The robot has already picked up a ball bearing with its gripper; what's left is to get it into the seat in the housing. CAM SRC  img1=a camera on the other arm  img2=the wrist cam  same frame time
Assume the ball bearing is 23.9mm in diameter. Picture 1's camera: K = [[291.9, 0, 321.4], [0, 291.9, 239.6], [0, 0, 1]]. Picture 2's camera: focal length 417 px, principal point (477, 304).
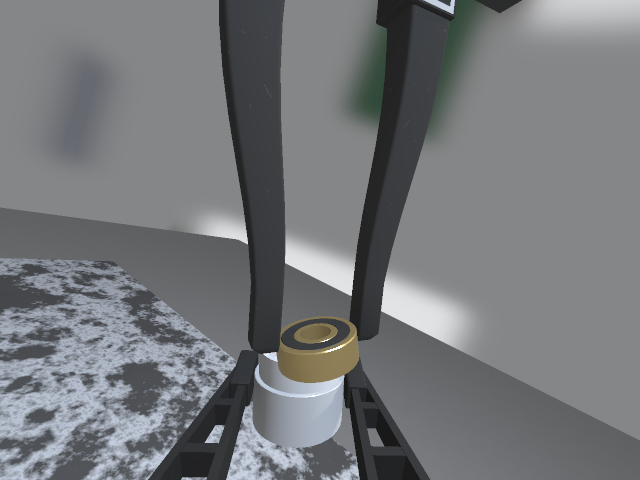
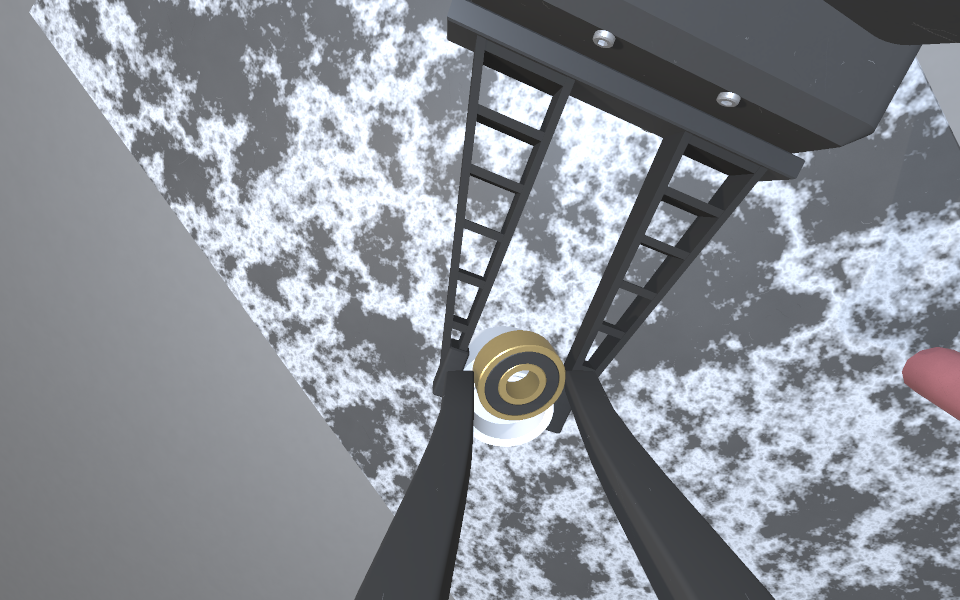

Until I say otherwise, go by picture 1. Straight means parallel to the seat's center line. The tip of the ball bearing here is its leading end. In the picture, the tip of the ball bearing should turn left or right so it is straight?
left
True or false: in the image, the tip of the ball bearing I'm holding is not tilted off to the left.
True
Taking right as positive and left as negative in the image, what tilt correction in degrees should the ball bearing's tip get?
-10°
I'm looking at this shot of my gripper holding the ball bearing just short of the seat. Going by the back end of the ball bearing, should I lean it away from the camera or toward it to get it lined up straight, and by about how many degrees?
Away from the camera, 4°
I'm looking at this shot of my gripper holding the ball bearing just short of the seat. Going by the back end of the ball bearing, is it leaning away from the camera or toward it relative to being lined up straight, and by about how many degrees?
Toward the camera, 4°
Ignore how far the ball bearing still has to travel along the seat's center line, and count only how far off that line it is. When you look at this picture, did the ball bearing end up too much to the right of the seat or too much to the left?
right
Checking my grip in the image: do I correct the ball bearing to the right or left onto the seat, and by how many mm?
Left, 5.8 mm
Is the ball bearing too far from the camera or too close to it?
Too close to the camera, by 17.4 mm.
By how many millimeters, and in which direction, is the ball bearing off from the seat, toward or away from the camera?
17.4 mm toward the camera
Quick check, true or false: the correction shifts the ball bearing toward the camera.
False
